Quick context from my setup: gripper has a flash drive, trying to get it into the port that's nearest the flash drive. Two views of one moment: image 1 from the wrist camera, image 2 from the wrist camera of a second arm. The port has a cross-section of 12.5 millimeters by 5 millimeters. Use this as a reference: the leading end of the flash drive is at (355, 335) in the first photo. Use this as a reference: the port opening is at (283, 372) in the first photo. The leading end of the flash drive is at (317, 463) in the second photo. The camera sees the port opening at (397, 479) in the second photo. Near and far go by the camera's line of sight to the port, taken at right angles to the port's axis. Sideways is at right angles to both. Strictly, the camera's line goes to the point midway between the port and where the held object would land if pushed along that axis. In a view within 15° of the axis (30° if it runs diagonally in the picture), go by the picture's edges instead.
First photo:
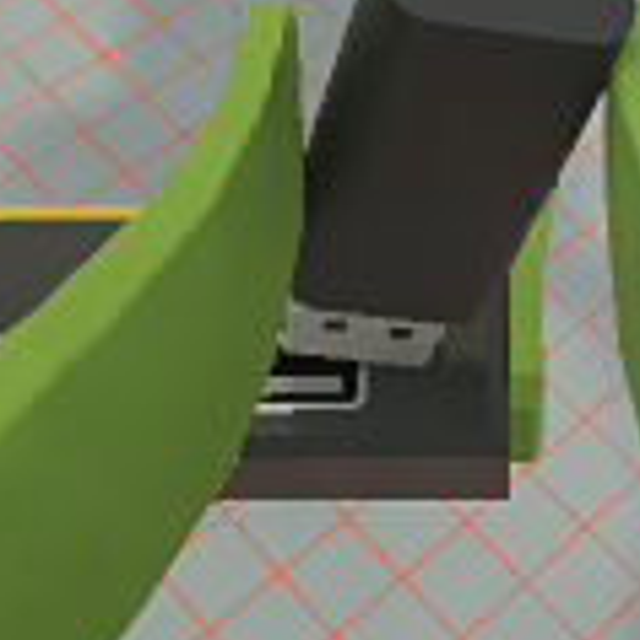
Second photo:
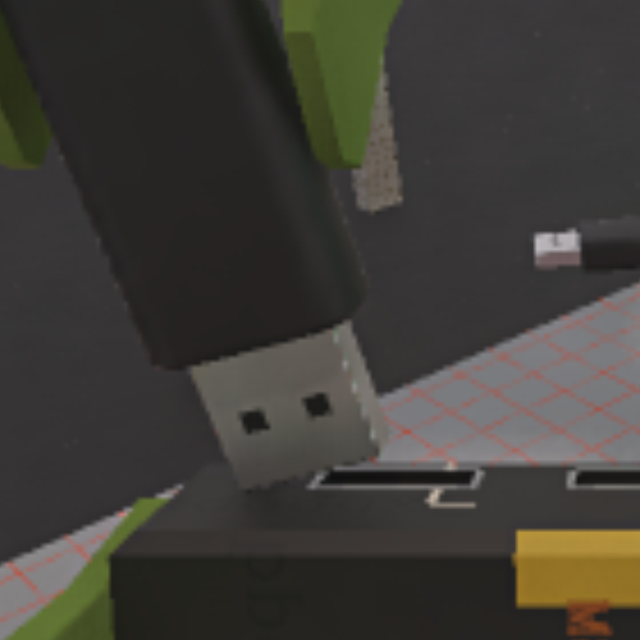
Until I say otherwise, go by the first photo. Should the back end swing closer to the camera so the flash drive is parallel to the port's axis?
yes
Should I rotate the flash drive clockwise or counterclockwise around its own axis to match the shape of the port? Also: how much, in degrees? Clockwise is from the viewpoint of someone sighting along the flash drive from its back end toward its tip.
counterclockwise, 1°
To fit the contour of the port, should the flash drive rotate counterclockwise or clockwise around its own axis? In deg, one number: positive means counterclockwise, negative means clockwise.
1
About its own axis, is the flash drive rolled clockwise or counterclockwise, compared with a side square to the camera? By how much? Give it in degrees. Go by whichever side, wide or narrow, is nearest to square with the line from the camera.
counterclockwise, 19°
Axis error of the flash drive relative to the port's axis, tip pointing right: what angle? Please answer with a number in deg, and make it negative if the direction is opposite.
-18
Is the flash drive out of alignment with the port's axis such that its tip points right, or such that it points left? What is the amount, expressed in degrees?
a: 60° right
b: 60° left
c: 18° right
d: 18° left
d
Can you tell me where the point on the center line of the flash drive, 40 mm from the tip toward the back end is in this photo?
(470, 66)
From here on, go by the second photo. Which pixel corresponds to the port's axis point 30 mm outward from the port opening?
(385, 113)
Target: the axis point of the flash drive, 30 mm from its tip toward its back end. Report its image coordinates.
(177, 112)
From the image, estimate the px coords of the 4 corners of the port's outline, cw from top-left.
(328, 471), (477, 471), (469, 488), (314, 488)
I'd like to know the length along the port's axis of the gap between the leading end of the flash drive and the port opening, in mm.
2.0 mm
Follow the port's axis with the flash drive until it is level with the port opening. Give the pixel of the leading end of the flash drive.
(318, 487)
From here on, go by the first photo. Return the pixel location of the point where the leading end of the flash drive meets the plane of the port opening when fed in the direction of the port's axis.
(357, 342)
